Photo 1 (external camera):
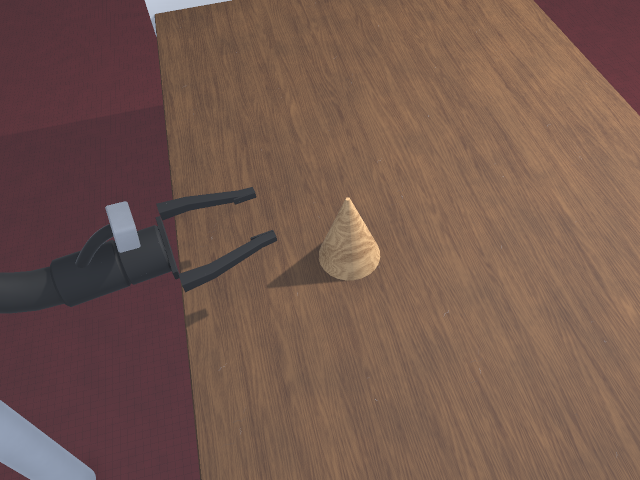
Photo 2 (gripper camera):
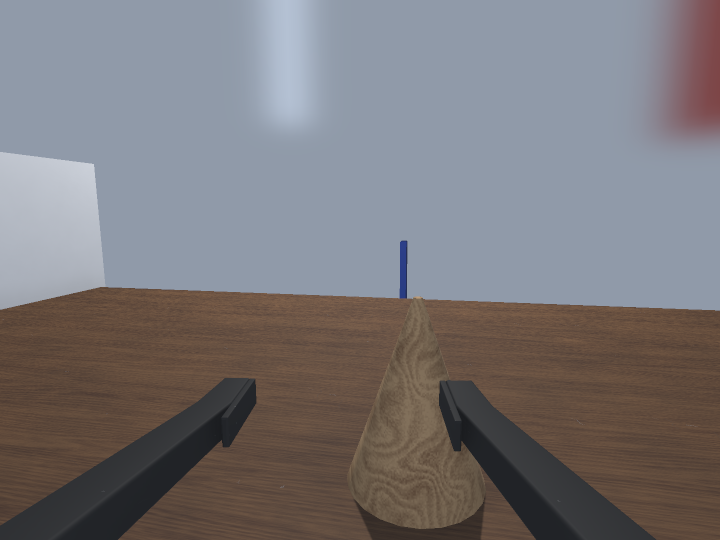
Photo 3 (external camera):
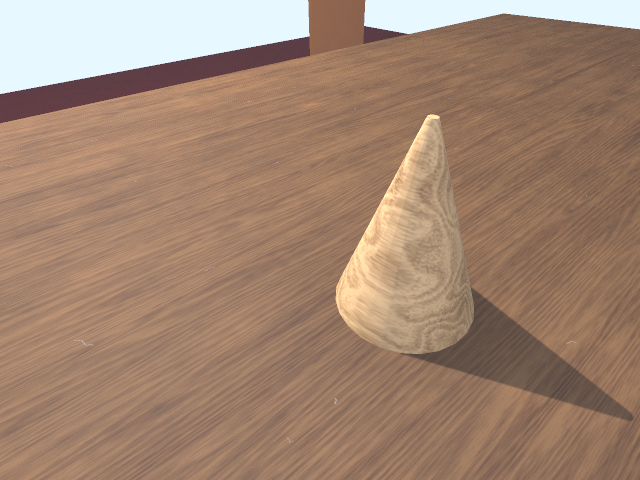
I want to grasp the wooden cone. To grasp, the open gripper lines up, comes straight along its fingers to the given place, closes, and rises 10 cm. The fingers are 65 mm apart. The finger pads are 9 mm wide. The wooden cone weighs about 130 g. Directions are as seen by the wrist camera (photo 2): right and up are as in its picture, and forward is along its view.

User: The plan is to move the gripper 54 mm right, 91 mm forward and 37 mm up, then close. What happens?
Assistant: The fingers miss it, and close on air.

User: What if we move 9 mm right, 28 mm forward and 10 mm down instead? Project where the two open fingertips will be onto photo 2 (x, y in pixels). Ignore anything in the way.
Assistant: (294, 393) and (448, 395)

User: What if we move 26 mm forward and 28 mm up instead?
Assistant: (271, 305) and (427, 305)

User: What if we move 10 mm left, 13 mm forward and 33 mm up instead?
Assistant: (239, 297) and (407, 297)

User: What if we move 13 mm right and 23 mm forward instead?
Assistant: (301, 374) and (460, 376)
